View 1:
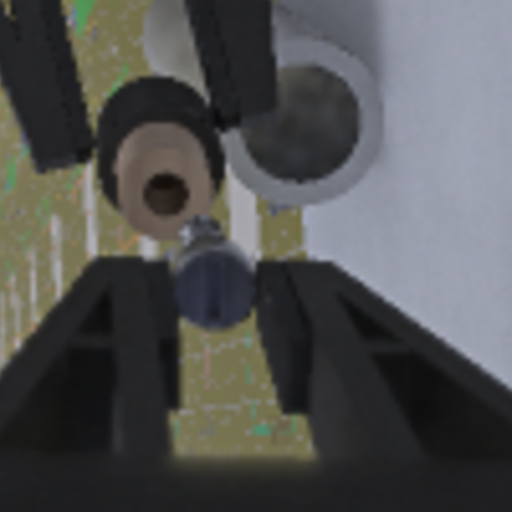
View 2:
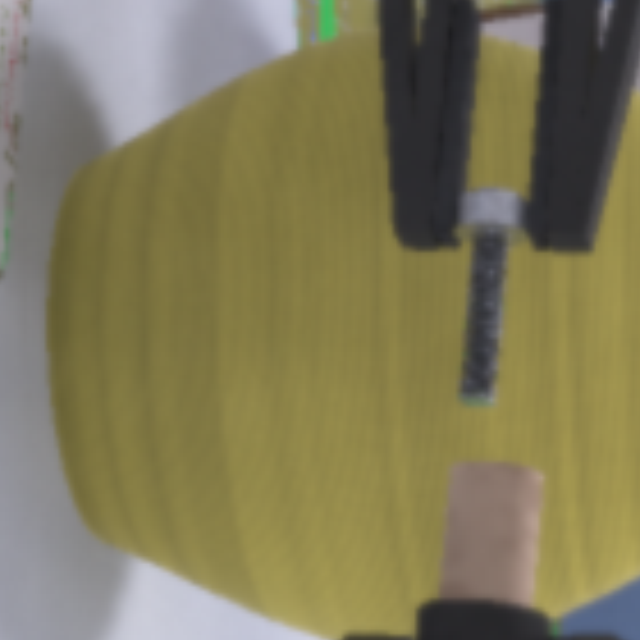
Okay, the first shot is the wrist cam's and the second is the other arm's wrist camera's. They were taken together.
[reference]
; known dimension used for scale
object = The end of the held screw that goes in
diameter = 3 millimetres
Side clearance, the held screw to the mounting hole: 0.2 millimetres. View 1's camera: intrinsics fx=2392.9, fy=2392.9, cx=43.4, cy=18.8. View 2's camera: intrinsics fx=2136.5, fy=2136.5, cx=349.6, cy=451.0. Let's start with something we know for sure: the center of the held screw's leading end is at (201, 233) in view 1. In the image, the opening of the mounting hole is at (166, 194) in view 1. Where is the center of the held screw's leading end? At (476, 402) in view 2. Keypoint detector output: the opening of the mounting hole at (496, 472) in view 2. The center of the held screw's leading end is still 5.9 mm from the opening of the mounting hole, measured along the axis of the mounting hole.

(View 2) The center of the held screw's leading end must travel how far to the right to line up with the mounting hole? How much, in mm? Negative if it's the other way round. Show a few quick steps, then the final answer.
Tip at (476, 402), mounting hole at (496, 472)
Gap along the axis ≈ 5.9 mm
Pushed straight in, it lands at (469, 476)
Its miss has a component of 26.6 px to the left
Scale that way ≈ 13.24 px/mm
Offset = 26.6 / 13.24 = 2.0 mm
Final answer: 2.0
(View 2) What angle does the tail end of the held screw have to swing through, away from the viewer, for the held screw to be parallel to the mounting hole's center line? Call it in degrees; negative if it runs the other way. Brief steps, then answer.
Tip at (476, 402)
10 mm back along its center line: (487, 279)
If it were straight, that would be at (487, 279)
The difference has a component of 0.3 px toward the viewer
At about 4.26 px/mm, that's 0.3 / 4.26 = 0.1 mm
Its tail end leans asin(0.1 / 10) = 1° that way, so its tip points away from the viewer
Final answer: 1
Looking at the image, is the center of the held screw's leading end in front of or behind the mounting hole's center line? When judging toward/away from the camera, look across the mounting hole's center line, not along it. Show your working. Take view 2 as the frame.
View 2: tip at (476, 402), mounting hole at (496, 472)
View 1: tip at (201, 233), mounting hole at (166, 194)
Let g be the gap along the axis, d the offset away from view 2's camera, and s the offset to the right in view 2
s ≈ -2.0 mm
In view 2 it looks 5.2 mm out along the axis: 0.97 g - 0.25 d = 5.2
In view 1 it looks 3.1 mm out along the axis: 0.21 g + 0.98 d - 0.01 s = 3.1
Solving: g = 5.8 mm, d = 1.9 mm
Final answer: behind
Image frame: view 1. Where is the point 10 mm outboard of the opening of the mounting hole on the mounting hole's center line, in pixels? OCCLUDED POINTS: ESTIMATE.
(171, 225)
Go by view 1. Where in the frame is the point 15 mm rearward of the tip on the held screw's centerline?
(213, 284)
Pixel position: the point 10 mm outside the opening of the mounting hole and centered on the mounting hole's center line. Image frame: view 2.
(507, 346)
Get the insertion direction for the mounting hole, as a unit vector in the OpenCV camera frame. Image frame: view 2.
[-0.10, 0.96, -0.25]
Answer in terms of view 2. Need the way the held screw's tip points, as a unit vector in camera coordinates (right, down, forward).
[-0.10, 0.97, -0.24]
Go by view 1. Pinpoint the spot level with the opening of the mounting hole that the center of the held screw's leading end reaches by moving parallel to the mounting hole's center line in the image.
(197, 215)
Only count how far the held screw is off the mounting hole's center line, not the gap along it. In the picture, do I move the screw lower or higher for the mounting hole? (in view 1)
Move it higher in the picture.
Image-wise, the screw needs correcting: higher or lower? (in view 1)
Higher
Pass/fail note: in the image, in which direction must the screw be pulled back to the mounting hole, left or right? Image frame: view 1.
Left
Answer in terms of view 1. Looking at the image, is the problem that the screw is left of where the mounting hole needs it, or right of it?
It's right of it.
